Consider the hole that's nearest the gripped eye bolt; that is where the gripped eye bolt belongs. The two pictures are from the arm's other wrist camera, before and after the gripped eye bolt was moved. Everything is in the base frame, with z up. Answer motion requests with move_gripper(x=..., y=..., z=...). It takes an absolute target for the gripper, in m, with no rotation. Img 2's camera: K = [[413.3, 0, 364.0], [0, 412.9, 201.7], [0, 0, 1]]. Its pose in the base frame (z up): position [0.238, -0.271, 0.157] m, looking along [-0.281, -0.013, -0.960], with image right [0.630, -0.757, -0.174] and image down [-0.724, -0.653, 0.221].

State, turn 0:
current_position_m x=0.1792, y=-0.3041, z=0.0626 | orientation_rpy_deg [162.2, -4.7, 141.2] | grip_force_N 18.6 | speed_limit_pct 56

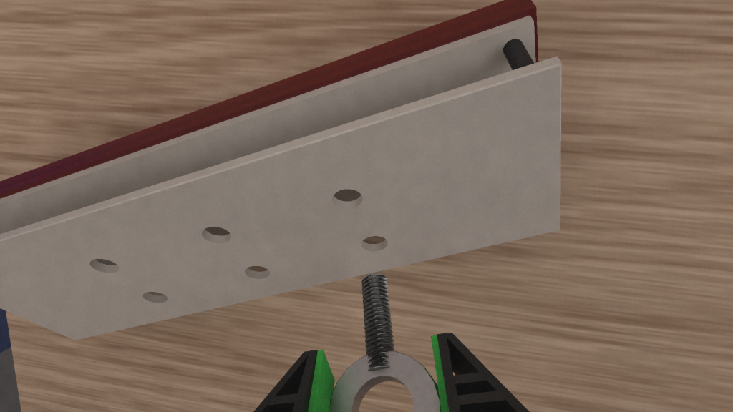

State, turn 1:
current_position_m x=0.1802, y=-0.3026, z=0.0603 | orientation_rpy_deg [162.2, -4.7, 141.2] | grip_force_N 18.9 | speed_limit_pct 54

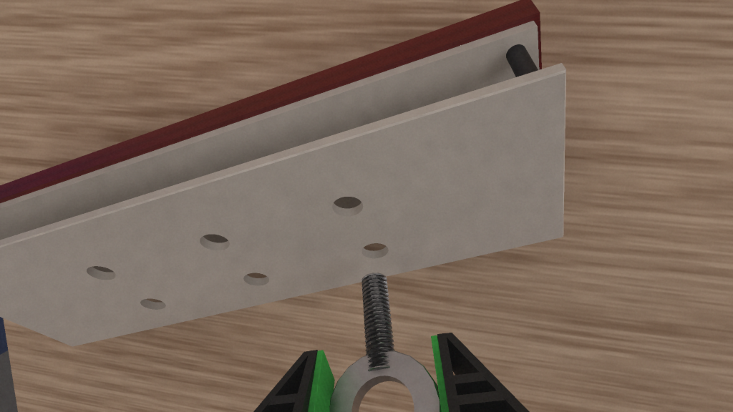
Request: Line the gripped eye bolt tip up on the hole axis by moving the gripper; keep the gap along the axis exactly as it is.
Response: move_gripper(x=0.1793, y=-0.3043, z=0.0588)
